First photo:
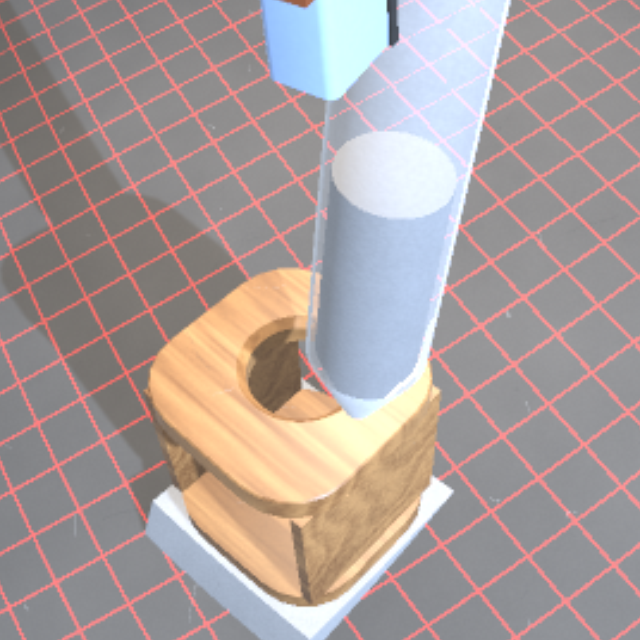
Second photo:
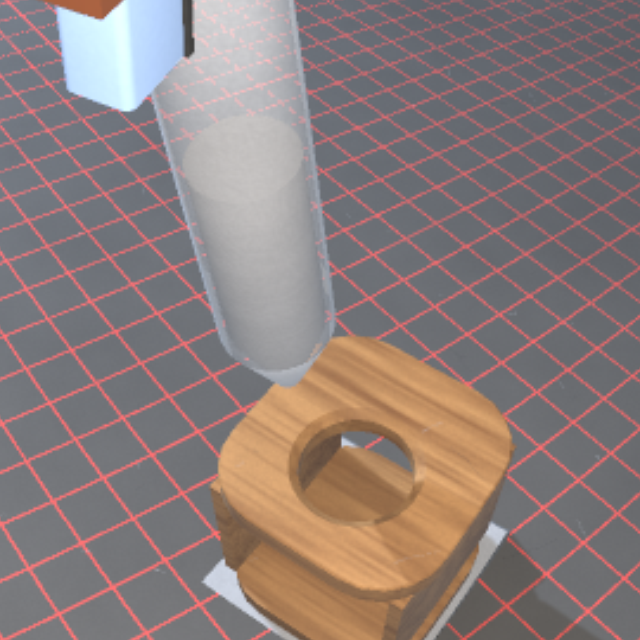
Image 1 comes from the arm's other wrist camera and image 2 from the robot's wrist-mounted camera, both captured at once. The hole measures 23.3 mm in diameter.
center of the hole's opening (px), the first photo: (300, 367)
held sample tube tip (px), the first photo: (358, 407)
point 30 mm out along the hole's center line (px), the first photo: (293, 276)
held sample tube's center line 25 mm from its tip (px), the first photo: (369, 329)
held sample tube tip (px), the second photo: (288, 376)
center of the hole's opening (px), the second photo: (357, 465)
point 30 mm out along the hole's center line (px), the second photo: (362, 385)
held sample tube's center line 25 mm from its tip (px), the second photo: (272, 303)
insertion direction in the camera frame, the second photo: [0.05, 0.77, 0.64]
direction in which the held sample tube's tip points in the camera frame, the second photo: [0.13, 0.75, 0.65]
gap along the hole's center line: 10 mm
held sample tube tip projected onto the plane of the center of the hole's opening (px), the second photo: (289, 402)
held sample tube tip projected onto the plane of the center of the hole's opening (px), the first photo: (358, 434)
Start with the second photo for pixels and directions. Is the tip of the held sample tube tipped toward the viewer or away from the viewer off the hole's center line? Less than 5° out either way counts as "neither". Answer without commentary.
neither
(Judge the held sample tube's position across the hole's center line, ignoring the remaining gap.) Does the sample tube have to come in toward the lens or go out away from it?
in
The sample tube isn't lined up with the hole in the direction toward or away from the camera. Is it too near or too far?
Too far
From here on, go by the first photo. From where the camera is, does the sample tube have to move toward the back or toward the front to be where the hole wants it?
back
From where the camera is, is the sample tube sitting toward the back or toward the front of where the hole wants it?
front
